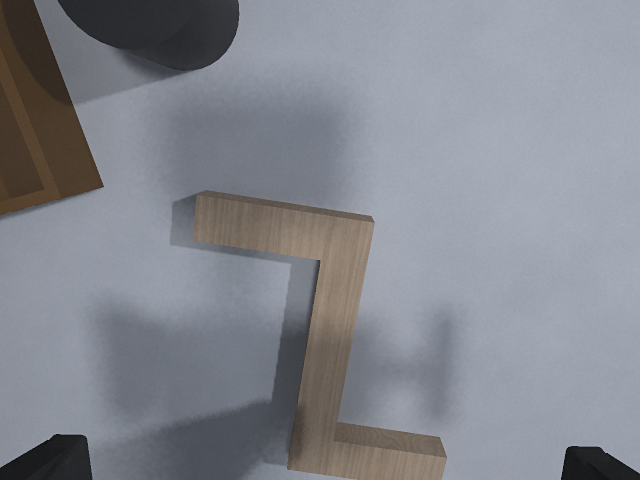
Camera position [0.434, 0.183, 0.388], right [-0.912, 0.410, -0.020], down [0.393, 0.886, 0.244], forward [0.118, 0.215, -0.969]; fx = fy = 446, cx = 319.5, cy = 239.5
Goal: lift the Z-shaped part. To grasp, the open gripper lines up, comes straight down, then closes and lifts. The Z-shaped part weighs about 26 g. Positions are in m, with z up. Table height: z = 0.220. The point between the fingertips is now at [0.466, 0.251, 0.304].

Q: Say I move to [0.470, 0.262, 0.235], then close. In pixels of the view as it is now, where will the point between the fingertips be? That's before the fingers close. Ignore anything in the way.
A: [327, 363]

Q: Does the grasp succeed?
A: No
